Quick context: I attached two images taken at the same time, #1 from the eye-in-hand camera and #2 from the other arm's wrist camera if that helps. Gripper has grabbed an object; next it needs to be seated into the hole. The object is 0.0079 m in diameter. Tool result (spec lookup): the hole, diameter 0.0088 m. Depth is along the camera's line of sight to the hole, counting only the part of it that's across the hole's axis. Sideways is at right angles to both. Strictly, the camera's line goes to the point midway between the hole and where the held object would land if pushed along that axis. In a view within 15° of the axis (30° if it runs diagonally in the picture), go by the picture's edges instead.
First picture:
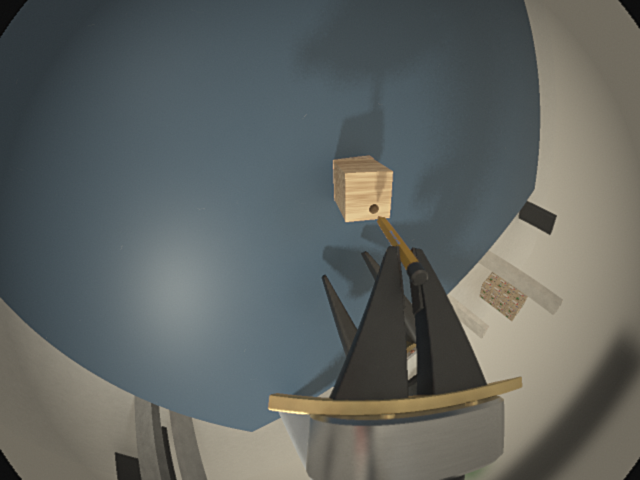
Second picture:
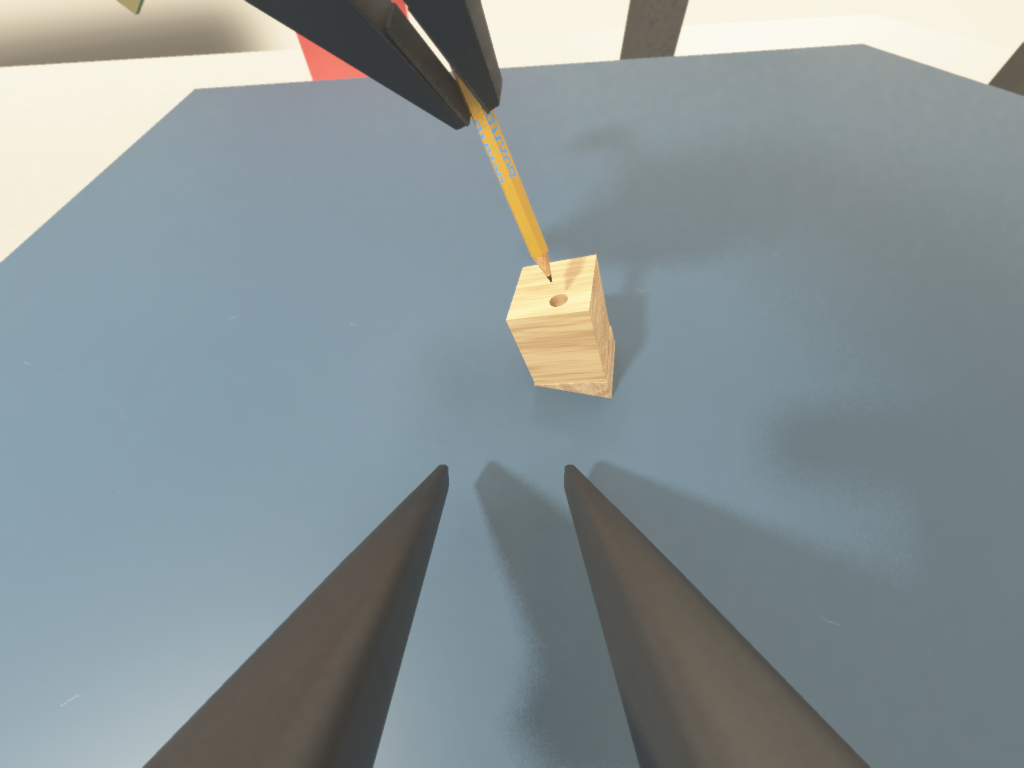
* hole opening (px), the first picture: (374,209)
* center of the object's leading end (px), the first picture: (378,216)
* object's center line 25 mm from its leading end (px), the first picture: (385,226)
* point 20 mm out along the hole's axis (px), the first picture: (382,219)
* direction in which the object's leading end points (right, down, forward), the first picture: [0.02, -0.38, 0.92]
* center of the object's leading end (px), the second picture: (551,281)
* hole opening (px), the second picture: (558,300)
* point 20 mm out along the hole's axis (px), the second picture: (547,262)
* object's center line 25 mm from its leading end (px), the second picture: (528,226)
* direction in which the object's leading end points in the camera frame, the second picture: [0.43, 0.72, 0.54]
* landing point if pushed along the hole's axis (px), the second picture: (557,302)
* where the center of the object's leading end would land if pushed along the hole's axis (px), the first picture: (373,210)

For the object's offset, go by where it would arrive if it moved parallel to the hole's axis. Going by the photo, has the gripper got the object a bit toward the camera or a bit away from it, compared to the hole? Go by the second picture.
A bit toward the camera, 1.2 mm.

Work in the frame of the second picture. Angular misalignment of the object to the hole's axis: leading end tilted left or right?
right

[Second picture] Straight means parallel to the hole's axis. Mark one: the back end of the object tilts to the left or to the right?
left

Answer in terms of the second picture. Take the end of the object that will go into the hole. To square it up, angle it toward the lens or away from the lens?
Away from the lens

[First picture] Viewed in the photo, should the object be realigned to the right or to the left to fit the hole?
Right
